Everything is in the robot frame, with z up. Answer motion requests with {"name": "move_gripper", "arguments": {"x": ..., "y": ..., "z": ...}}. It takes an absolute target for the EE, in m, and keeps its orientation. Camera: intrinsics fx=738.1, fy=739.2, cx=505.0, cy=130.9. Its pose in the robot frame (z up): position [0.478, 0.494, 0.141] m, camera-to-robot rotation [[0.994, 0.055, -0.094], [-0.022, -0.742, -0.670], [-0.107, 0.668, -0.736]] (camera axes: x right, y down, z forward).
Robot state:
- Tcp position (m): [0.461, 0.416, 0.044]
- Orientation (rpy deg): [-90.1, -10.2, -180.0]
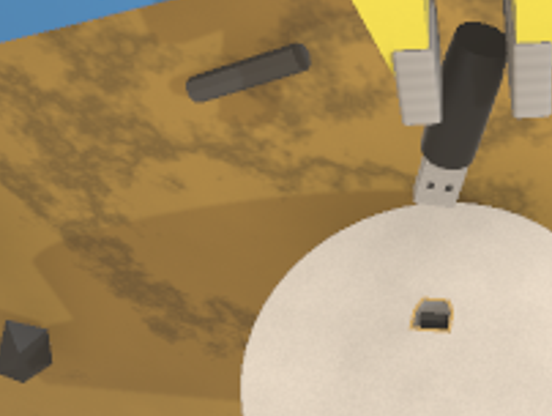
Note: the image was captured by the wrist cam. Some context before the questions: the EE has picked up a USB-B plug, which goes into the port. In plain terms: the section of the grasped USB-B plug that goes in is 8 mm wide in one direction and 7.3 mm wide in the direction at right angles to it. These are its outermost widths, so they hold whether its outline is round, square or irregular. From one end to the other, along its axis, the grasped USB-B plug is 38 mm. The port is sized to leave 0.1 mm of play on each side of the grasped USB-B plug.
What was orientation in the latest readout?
[-90.1, -10.2, -180.0]

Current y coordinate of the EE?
0.416

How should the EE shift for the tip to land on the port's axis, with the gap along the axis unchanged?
{"name": "move_gripper", "arguments": {"x": 0.457, "y": 0.416, "z": 0.045}}

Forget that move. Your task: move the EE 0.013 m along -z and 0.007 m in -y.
{"name": "move_gripper", "arguments": {"x": 0.461, "y": 0.409, "z": 0.031}}
